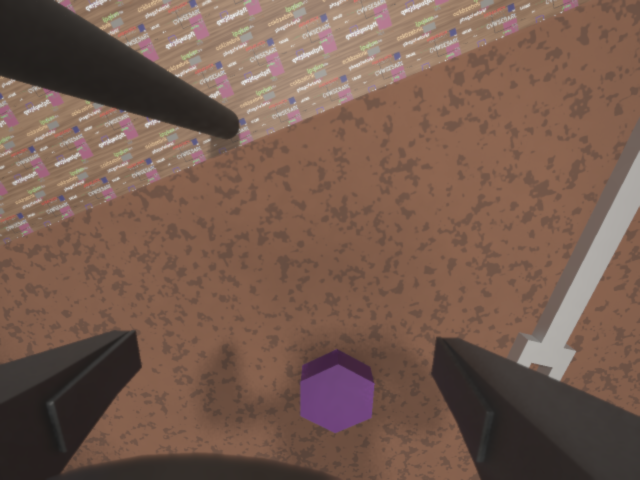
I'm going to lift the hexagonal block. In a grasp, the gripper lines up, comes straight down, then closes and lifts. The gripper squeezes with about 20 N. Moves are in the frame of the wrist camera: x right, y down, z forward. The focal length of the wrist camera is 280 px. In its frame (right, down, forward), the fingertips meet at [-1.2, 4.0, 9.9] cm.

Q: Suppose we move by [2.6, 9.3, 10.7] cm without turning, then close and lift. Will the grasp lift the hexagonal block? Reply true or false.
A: false

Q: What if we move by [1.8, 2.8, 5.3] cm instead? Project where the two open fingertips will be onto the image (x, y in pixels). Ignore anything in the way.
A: [235, 361] and [426, 366]

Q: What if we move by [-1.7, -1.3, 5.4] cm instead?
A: [172, 287] and [362, 291]

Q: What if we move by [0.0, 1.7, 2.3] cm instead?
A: [173, 366] and [411, 371]

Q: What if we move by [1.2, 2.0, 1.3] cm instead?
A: [189, 386] and [449, 391]
